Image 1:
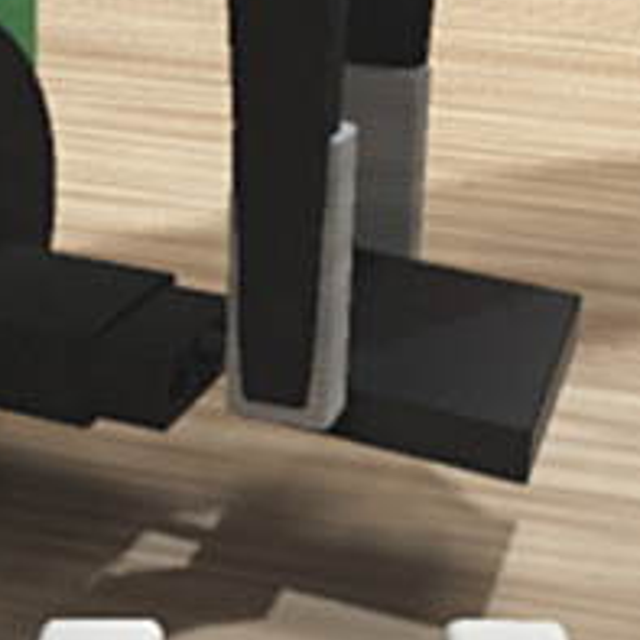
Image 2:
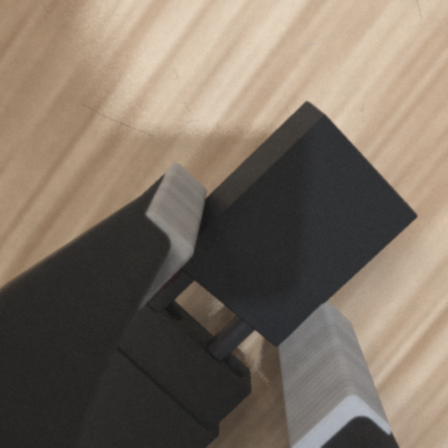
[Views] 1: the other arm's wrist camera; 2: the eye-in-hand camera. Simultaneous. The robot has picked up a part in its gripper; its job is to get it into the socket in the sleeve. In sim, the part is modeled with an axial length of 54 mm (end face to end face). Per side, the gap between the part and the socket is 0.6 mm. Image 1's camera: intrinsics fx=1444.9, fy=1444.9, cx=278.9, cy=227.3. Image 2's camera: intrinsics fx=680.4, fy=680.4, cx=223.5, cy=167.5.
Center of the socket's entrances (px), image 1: (204, 361)
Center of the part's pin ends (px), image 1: (223, 309)
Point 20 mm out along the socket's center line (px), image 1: (323, 385)
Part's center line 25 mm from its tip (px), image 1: (370, 343)
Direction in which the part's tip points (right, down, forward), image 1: [-0.93, -0.19, 0.32]
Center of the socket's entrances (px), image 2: (202, 337)
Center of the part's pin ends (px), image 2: (182, 329)
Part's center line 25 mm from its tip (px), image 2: (264, 252)
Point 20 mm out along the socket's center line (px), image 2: (263, 278)
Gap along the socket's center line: 0.5 mm
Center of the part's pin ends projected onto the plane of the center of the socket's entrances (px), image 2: (181, 331)
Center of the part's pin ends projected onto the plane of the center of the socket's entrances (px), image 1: (220, 309)
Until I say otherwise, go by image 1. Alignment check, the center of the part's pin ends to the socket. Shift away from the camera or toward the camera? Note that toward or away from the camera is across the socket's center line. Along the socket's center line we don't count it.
Toward
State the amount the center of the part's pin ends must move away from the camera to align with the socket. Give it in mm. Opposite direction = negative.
-2.9
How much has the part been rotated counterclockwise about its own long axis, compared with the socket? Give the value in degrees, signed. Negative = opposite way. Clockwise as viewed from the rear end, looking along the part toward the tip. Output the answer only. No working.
+17
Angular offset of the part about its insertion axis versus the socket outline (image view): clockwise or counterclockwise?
counterclockwise
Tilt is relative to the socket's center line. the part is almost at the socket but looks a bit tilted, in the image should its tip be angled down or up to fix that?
its tip should be angled down.
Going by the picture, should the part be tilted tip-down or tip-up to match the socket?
tip-down
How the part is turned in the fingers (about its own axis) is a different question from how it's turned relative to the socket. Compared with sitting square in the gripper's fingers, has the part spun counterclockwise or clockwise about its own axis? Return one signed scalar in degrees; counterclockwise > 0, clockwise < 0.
+17
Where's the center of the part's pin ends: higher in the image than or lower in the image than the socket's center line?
Higher
